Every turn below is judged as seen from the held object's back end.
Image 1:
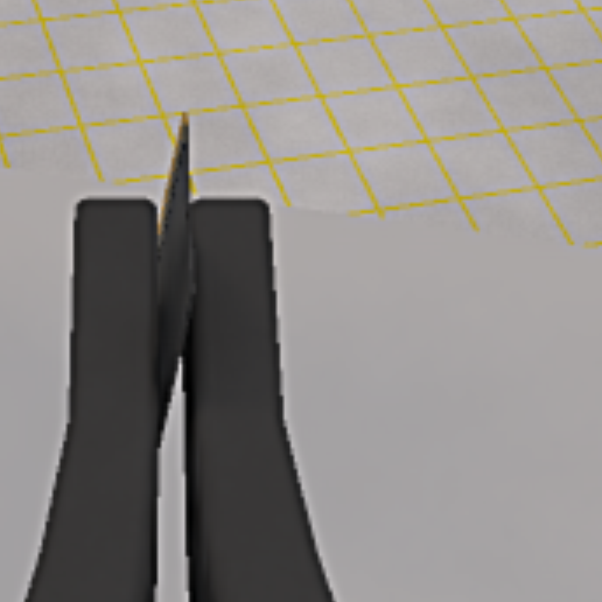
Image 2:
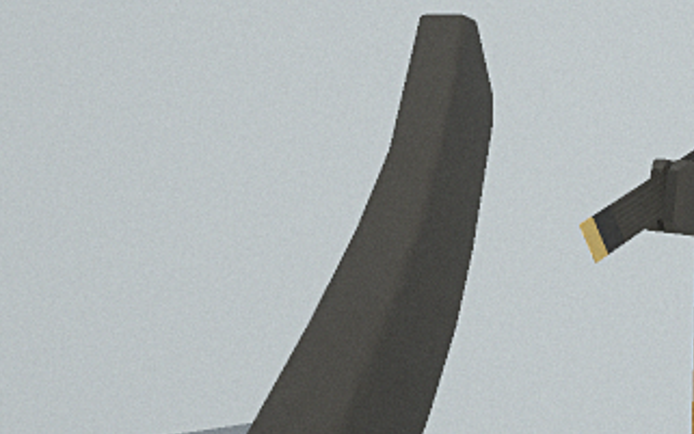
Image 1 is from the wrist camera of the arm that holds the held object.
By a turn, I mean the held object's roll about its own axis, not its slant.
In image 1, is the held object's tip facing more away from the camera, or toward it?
Away

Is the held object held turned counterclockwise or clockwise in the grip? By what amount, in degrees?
Clockwise, 12°

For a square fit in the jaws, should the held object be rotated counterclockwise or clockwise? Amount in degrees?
Counterclockwise, 12°

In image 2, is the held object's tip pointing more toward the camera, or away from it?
Toward
